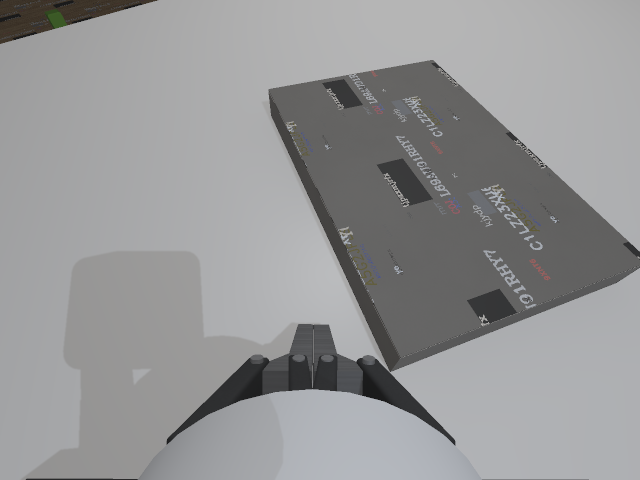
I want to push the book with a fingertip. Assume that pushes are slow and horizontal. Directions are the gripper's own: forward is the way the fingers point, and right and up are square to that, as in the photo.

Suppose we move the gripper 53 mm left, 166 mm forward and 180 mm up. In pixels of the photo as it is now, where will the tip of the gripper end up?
(257, 67)

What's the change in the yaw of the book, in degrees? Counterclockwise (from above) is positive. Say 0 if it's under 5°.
0

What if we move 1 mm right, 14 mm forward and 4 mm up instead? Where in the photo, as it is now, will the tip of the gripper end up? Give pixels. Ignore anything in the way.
(315, 315)

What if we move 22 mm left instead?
(267, 334)
